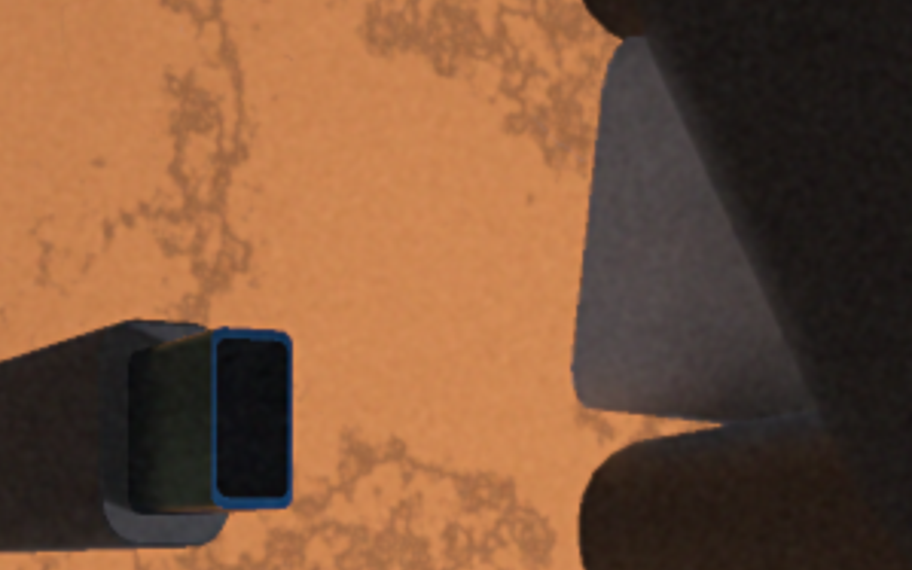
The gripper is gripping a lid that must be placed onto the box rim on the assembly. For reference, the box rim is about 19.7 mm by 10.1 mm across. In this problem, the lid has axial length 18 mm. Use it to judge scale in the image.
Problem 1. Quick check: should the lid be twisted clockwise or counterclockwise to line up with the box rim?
clockwise
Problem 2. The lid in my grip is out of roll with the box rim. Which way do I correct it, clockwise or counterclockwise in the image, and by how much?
Clockwise, by 5°.
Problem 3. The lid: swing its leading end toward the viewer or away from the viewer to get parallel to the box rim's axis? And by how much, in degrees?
Away, 24 degrees
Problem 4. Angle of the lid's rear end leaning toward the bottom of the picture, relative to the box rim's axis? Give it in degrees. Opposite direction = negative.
16
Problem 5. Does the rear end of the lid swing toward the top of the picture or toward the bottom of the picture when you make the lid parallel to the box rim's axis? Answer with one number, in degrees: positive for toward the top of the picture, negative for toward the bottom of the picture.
16
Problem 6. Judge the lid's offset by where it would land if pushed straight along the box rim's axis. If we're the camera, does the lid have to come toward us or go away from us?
away from us
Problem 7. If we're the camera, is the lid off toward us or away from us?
toward us
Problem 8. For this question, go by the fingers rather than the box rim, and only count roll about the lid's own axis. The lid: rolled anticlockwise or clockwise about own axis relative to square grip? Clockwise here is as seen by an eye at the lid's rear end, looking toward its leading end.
Anticlockwise
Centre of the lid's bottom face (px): [629, 227]
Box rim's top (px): [252, 418]
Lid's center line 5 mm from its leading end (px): [704, 230]
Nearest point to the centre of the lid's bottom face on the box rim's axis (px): [739, 334]
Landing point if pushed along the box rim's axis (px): [173, 351]
